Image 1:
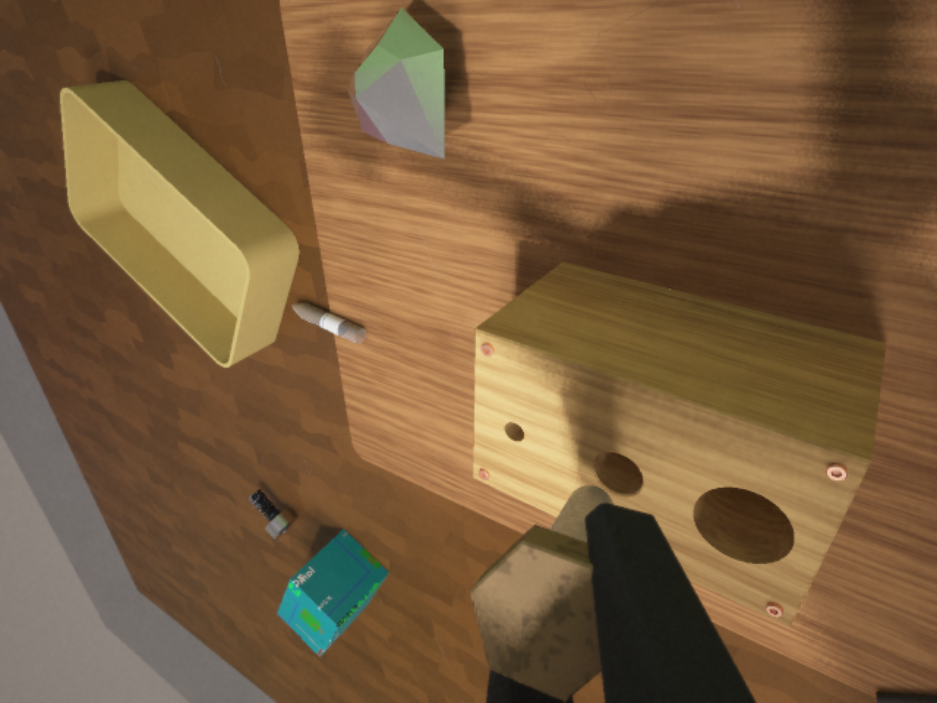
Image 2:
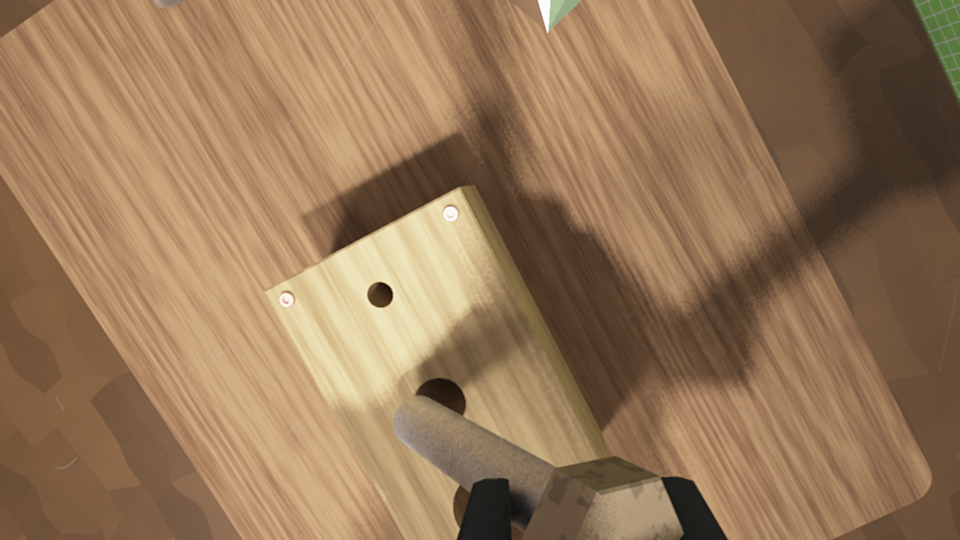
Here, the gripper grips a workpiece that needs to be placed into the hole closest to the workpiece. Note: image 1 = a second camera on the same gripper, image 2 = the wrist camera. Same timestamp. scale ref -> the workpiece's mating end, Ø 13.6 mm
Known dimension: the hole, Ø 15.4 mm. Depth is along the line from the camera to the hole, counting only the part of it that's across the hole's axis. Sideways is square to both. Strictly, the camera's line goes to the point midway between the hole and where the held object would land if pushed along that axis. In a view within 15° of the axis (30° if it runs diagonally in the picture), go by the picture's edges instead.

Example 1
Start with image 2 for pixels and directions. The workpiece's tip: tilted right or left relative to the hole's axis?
Left
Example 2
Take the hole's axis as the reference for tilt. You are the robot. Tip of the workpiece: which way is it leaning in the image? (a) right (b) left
b
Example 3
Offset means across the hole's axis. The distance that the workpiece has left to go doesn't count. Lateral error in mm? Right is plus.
-5 mm
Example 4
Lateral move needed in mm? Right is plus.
5 mm
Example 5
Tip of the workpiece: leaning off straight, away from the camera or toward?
Away
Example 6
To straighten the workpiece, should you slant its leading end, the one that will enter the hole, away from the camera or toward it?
toward
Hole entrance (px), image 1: (617, 474)
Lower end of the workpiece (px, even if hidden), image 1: (591, 506)
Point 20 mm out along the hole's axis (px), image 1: (591, 516)
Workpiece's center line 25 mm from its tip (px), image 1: (581, 529)
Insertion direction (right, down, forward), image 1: [0.55, -0.44, 0.71]
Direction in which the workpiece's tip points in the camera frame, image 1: [0.29, 0.02, 0.96]
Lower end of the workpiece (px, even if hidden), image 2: (414, 418)
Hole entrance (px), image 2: (439, 404)
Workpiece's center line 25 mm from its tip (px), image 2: (457, 446)
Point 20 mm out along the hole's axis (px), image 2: (430, 431)
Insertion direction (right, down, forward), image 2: [0.06, -0.16, 0.99]
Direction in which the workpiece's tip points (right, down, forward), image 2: [-0.50, -0.07, 0.86]
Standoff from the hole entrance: 12 mm
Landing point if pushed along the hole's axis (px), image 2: (421, 402)
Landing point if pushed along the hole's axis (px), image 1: (606, 482)
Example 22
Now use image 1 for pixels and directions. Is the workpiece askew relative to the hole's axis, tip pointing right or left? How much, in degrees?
3° left
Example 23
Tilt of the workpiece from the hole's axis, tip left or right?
Left
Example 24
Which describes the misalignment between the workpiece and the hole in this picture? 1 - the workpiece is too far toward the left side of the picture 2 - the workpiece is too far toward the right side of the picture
1
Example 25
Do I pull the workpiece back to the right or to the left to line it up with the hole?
right
